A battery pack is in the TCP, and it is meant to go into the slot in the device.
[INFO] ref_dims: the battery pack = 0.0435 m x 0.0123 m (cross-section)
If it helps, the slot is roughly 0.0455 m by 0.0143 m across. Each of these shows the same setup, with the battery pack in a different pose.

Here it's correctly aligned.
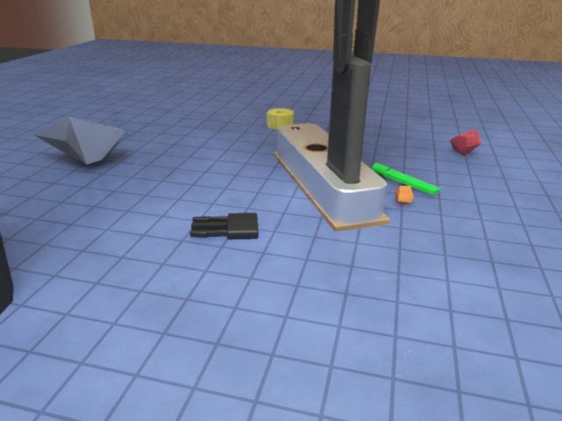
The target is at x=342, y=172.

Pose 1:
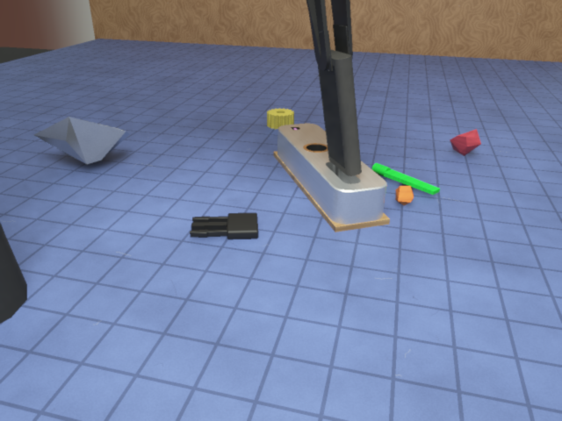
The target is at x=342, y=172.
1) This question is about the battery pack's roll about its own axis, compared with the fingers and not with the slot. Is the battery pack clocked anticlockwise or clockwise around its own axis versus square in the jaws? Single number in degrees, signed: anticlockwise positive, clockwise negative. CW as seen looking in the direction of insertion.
0

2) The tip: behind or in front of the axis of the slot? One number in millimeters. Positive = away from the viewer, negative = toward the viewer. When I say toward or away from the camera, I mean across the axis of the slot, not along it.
3.2

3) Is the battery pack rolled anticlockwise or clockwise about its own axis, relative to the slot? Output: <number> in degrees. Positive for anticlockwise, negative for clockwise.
0

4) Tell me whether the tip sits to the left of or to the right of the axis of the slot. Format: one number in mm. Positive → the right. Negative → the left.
1.4
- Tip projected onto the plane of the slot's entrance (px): x=344, y=170

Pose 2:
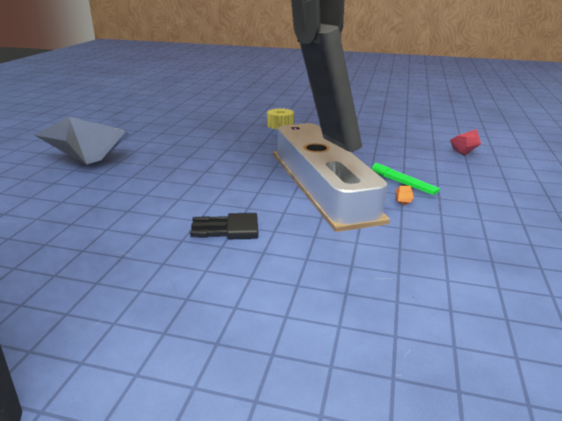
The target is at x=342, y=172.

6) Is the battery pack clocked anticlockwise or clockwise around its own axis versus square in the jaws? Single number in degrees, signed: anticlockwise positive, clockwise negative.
-13

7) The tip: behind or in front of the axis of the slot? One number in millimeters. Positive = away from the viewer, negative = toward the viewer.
-1.3

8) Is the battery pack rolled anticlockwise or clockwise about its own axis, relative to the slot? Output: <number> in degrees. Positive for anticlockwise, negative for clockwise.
9

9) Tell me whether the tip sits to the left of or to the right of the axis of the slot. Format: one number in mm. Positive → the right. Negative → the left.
-2.2
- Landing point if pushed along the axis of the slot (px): x=339, y=172

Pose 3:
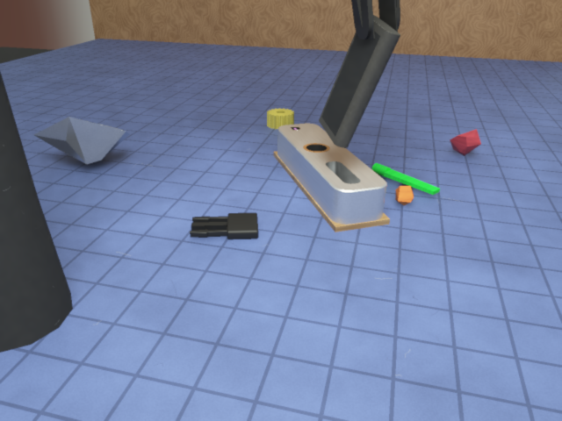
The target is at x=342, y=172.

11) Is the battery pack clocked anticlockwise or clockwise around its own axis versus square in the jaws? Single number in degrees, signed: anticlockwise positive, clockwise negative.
-4

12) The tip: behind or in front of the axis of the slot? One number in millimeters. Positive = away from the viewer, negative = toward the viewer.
8.4

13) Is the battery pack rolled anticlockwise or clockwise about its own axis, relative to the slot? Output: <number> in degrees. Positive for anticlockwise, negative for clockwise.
0

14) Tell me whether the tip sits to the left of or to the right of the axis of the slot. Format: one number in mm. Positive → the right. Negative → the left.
-9.8
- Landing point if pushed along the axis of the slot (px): x=330, y=167

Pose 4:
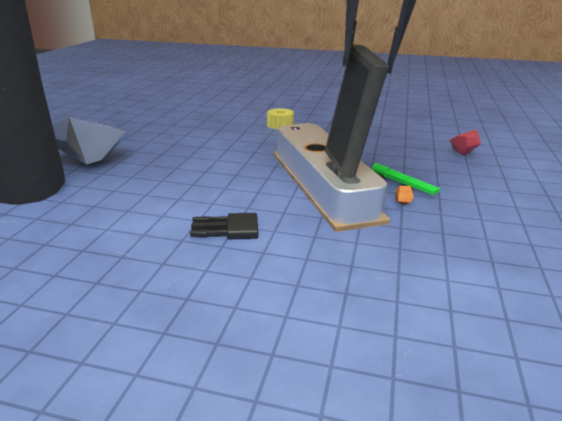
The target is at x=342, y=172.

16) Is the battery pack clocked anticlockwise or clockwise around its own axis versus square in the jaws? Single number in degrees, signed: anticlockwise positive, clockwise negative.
31

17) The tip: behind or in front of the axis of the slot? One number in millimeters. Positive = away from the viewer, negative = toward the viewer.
5.3

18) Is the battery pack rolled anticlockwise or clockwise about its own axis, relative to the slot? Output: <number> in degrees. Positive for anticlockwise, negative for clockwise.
1

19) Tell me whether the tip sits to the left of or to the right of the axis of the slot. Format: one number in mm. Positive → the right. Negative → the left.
-2.8
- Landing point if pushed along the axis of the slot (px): x=339, y=169

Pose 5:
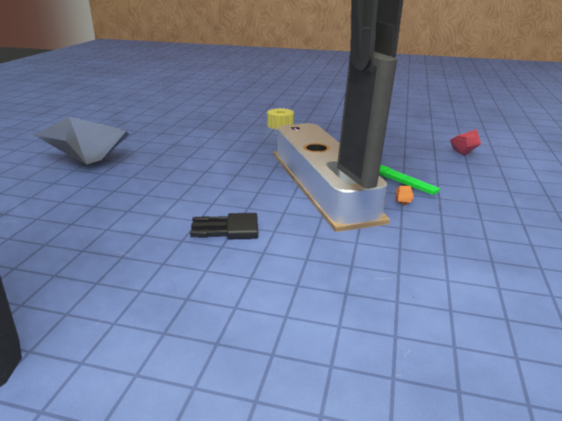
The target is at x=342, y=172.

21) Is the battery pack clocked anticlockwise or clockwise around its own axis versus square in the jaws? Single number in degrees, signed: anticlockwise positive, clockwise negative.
0

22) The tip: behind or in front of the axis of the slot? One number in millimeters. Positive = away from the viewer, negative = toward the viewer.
-25.3

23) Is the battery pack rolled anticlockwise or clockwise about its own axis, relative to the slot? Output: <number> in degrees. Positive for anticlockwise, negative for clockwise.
6

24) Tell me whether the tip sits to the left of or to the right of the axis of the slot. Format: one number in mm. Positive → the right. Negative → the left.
10.7
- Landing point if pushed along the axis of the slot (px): x=355, y=186

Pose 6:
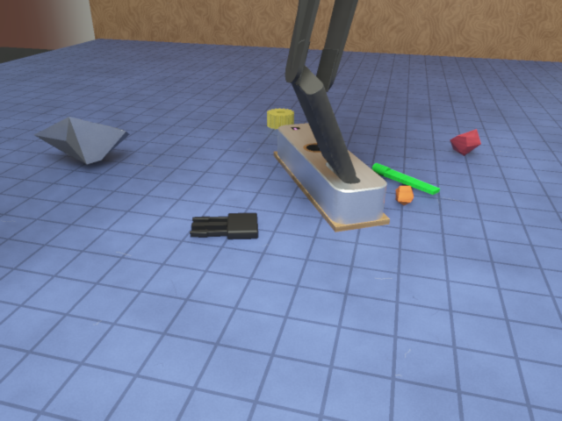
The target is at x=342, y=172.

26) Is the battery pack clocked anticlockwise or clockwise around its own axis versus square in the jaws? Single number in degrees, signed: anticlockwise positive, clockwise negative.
11

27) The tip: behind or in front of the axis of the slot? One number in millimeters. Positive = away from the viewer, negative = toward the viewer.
-0.7

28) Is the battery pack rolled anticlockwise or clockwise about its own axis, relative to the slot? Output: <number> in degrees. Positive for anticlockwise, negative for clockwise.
2

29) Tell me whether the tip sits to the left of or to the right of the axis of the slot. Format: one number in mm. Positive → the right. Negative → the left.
-3.4
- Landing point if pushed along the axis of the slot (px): x=338, y=172

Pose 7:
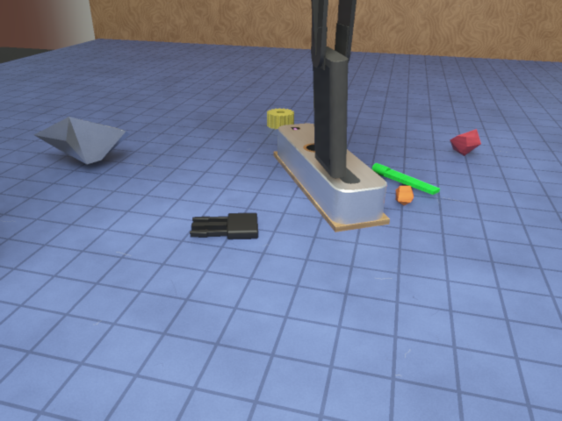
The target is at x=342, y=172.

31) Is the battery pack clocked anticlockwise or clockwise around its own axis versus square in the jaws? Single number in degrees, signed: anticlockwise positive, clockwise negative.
4

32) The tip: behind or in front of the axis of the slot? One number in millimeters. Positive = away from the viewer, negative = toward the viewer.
-2.0

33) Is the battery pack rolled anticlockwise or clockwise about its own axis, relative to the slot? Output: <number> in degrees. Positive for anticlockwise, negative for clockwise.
-1

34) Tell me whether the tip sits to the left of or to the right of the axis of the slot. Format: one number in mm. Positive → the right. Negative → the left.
-10.0
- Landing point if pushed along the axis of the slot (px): x=329, y=172
